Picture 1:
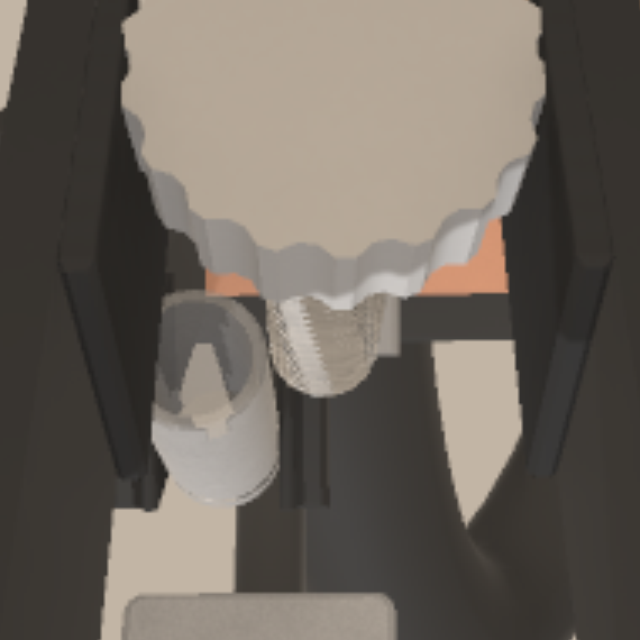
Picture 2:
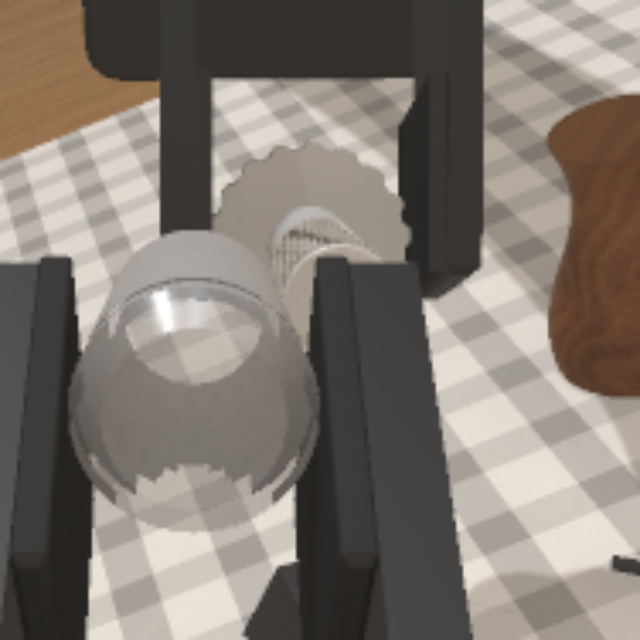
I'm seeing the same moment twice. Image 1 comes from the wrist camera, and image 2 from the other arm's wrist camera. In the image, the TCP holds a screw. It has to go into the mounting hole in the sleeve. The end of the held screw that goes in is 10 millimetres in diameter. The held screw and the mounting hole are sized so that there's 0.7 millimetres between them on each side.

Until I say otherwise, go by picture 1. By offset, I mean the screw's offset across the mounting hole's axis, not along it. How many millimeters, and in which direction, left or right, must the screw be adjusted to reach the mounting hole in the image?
12.2 mm, left
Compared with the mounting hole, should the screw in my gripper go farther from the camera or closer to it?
It should go farther from the camera.
